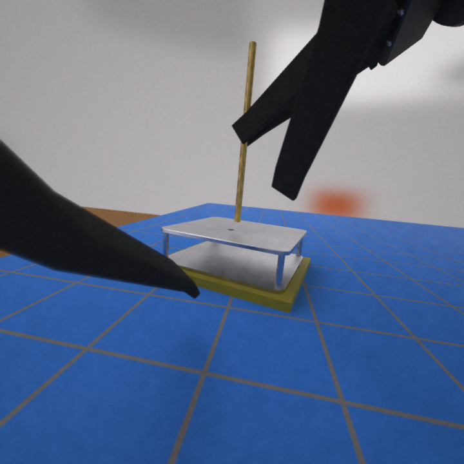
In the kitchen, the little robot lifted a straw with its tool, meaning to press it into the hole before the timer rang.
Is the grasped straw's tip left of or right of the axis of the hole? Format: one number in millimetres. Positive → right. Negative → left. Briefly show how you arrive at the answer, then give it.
Bottom at (237, 221), hole at (230, 229)
Gap along the axis ≈ 8.4 mm
Pushed straight in, it lands at (236, 230)
Its miss has a component of 5.7 px right
Scale that way ≈ 1.03 px/mm
Offset = 5.7 / 1.03 = 5.5 mm
Answer: 5.5
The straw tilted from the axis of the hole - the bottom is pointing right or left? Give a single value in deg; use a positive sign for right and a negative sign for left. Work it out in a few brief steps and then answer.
Bottom at (237, 221)
50 mm back along its center line: (241, 168)
If it were straight, that would be at (241, 168)
The difference has a component of 0.0 px left
At about 1.09 px/mm, that's 0.0 / 1.09 = 0.0 mm
Its top leans asin(0.0 / 50) = 0° that way
Answer: 0
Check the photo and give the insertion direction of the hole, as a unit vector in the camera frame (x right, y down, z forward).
[-0.08, 0.98, 0.20]
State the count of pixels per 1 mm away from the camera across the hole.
0.2
